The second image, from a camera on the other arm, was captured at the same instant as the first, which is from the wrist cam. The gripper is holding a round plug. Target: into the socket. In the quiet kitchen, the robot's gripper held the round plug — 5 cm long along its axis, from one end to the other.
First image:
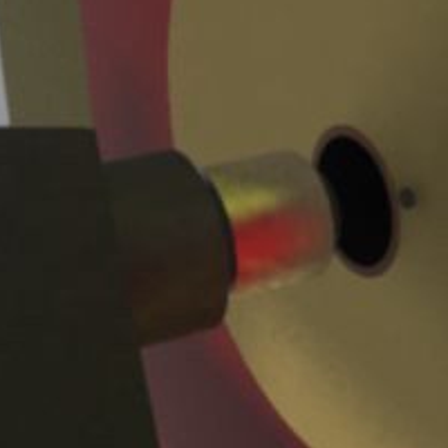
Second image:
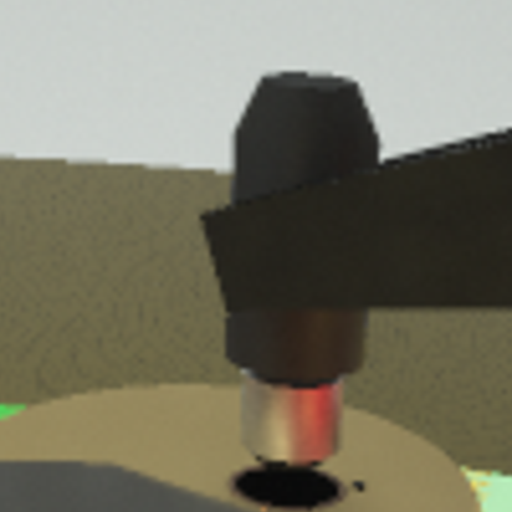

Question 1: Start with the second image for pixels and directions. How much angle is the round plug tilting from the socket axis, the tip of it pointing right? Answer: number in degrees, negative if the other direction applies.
0
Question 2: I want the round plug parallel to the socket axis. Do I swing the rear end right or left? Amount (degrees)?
0°
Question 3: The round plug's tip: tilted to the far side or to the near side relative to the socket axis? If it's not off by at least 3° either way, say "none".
none
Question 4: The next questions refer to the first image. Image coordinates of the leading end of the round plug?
(315, 209)
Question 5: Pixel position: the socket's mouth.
(352, 201)
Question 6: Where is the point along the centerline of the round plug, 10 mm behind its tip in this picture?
(224, 230)
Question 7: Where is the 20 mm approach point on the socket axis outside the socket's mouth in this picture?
(170, 243)
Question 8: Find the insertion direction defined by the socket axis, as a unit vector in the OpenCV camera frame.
[0.94, -0.19, 0.29]
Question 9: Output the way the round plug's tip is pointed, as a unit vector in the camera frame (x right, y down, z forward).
[0.94, -0.19, 0.29]
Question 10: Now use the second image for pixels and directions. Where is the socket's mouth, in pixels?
(287, 486)
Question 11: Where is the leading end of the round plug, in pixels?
(288, 456)
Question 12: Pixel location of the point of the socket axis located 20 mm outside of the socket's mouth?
(295, 343)
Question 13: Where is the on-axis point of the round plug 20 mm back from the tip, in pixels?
(297, 312)
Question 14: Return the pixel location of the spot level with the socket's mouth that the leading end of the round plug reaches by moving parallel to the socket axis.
(286, 486)
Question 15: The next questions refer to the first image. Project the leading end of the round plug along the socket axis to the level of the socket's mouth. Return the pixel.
(352, 201)
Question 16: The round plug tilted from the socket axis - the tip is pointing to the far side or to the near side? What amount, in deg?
0°
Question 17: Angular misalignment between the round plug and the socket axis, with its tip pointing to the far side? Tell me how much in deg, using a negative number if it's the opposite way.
0
